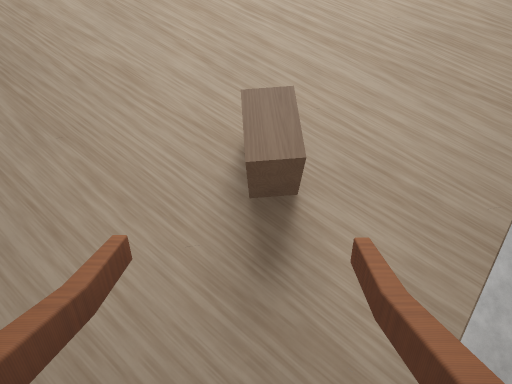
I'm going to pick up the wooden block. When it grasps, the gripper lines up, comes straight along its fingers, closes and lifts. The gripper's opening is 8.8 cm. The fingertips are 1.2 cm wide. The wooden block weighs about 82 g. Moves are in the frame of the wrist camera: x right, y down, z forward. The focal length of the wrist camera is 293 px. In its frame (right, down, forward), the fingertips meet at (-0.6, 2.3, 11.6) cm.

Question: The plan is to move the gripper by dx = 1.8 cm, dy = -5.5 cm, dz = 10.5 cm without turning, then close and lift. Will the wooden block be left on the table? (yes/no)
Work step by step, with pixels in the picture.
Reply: Open fingertips: (213, 148) and (330, 149)
Their height above the table: 3.1 cm
Way in: clear.
The fingers overlap it by 3.6 cm from their tips.
Width at the pads: 4.0 cm
Once gripped, the pads press on it head-on.
Weight: about 82 g
Center of mass: (270, 144)
The pads can hold that.
Answer: no

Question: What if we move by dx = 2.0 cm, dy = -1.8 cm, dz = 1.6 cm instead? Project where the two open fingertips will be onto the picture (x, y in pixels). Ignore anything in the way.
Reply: (189, 202) and (384, 203)

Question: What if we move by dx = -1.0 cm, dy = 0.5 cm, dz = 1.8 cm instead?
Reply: (125, 251) and (317, 254)

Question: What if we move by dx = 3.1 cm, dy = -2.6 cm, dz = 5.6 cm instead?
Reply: (222, 186) and (372, 187)
